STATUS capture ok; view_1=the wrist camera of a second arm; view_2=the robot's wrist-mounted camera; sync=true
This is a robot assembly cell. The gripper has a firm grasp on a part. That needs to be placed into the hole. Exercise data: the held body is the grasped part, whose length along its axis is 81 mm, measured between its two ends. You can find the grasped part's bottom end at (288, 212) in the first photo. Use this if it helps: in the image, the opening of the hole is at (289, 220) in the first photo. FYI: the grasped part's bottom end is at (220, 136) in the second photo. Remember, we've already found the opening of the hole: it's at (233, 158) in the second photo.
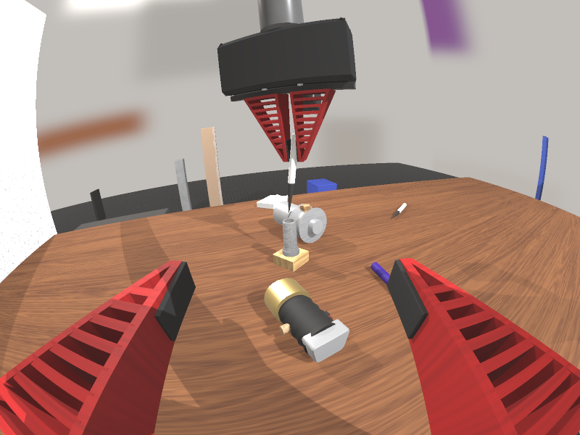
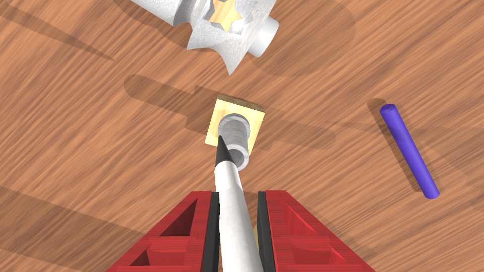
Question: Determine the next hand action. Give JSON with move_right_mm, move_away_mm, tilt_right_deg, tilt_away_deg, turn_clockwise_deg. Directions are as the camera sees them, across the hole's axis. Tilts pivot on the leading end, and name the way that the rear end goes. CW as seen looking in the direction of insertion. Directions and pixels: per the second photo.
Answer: {"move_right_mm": 6.4, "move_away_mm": 11.9, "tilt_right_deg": -6, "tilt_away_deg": 4, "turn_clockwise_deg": 0}

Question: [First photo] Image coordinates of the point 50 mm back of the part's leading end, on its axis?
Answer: (292, 164)

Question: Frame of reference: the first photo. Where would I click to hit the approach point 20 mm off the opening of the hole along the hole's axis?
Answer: (288, 201)

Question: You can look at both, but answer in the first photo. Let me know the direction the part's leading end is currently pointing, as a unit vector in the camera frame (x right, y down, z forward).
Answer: [-0.08, 0.94, 0.34]

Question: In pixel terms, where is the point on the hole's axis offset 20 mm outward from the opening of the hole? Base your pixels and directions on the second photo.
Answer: (232, 183)

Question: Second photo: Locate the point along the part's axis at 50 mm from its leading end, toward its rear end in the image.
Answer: (231, 204)

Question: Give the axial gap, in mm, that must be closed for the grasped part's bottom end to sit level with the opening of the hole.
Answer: 4 mm

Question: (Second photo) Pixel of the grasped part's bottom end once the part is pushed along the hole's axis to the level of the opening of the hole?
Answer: (220, 133)

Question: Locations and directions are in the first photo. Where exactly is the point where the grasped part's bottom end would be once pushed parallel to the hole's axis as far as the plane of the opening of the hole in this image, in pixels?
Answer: (289, 215)
